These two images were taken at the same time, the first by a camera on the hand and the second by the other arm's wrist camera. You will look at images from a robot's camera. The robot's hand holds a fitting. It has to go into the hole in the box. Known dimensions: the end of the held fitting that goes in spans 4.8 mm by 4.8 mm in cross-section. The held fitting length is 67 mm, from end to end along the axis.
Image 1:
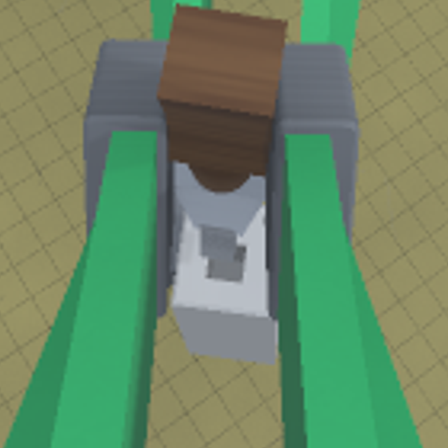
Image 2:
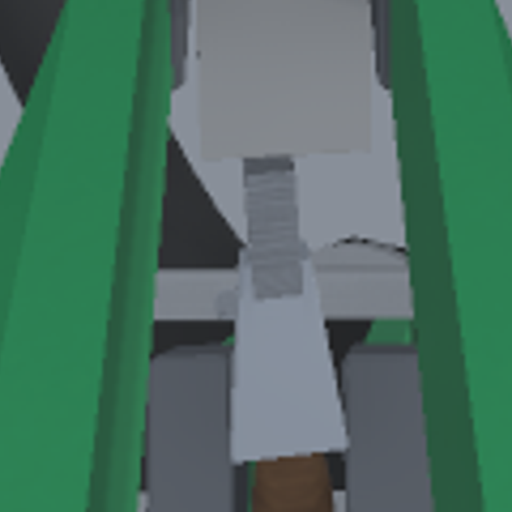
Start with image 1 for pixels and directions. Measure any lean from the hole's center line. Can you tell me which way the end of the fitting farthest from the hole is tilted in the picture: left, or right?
Right
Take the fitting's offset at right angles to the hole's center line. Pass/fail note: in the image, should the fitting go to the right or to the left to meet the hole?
To the right
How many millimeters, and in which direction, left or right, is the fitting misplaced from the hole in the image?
0.7 mm, left
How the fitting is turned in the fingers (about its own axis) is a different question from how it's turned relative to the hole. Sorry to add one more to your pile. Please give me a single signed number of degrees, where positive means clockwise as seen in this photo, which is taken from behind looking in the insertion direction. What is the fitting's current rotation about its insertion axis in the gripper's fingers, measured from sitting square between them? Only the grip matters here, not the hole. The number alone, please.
9
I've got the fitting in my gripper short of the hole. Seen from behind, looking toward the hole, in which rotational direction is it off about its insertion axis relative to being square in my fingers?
Clockwise
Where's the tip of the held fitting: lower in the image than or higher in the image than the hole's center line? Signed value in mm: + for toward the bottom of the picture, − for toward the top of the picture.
-1.2
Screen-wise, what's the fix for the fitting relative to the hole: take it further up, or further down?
Take it further down on the screen.
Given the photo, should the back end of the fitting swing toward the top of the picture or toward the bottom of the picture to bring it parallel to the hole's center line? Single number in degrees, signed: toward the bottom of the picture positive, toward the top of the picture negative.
+1
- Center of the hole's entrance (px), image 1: (226, 261)
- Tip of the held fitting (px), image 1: (219, 243)
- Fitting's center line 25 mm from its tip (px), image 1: (220, 191)
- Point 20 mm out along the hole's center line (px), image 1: (220, 226)
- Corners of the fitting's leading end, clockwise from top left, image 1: (206, 224), (238, 230), (232, 262), (200, 257)
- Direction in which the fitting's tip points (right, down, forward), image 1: [0.00, 0.50, 0.87]
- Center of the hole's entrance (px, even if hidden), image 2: (275, 97)
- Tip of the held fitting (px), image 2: (267, 158)
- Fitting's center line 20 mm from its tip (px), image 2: (280, 338)
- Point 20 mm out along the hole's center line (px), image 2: (278, 277)
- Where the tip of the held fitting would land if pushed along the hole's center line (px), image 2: (266, 105)
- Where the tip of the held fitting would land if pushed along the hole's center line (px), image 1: (221, 253)
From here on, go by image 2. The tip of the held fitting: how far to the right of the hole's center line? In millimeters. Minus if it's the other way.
-0.8
